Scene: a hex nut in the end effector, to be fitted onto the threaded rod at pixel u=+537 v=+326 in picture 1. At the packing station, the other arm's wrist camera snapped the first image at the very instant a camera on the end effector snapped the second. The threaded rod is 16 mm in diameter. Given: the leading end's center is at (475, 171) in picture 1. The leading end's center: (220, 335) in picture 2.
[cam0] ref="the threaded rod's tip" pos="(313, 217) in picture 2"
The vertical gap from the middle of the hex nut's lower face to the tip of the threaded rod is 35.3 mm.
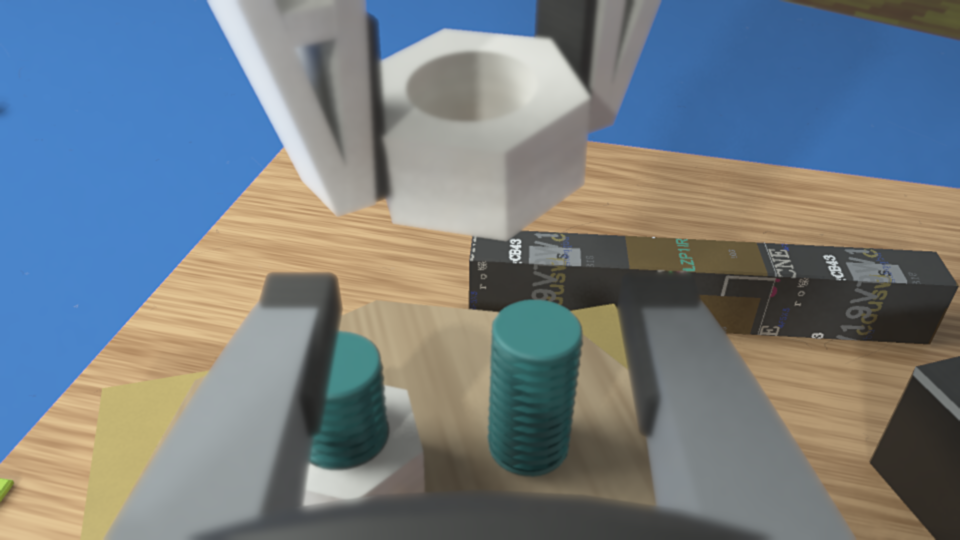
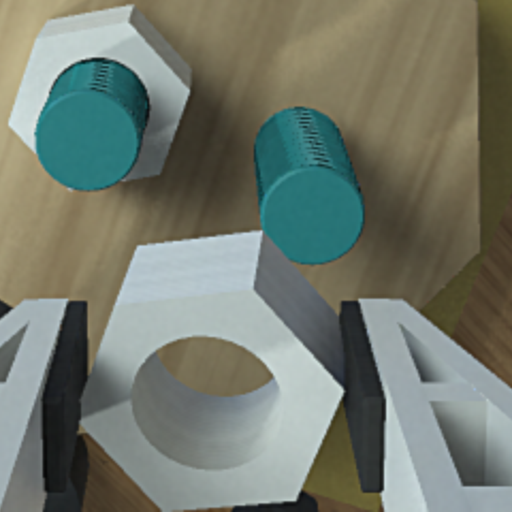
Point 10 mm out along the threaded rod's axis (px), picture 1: (541, 281)
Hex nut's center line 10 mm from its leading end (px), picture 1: (472, 109)
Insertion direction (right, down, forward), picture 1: [-0.02, 0.79, 0.61]
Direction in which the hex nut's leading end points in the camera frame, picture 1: [0.04, 0.71, 0.70]
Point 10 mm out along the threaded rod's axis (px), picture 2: (319, 244)
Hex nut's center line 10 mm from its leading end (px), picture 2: (210, 384)
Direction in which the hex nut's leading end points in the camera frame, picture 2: [0.12, -0.26, 0.96]
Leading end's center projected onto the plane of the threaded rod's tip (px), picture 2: (219, 220)
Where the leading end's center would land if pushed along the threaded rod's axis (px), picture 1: (472, 359)
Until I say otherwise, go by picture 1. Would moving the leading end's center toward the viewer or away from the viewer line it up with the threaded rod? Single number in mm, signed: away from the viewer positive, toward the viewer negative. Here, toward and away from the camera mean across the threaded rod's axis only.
8.9
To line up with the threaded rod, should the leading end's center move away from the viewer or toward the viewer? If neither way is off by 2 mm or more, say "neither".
Away
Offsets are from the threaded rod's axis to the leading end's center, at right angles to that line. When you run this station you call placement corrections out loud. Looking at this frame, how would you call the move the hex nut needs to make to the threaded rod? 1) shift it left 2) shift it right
2
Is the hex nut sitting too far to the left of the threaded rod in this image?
Yes
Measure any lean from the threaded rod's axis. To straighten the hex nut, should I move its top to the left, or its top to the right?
Top to the right
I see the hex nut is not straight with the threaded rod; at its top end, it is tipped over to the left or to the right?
It is tipped to the left.
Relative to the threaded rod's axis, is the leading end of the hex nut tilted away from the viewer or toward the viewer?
Away
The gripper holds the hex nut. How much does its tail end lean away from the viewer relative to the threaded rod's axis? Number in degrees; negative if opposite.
-7
